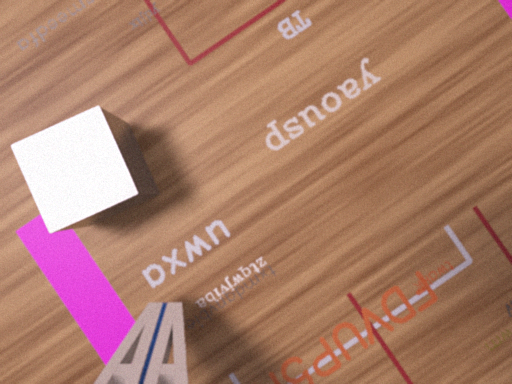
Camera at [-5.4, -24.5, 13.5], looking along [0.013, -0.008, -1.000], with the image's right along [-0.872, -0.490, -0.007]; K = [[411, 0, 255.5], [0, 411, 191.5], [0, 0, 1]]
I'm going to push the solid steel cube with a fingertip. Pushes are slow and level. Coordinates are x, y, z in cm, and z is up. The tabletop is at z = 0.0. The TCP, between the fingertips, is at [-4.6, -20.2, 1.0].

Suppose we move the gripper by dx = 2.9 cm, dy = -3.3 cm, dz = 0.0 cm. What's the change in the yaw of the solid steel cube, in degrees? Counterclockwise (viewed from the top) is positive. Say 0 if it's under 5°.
31

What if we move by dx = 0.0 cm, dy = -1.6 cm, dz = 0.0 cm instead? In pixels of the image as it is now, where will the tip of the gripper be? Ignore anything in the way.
[192, 261]
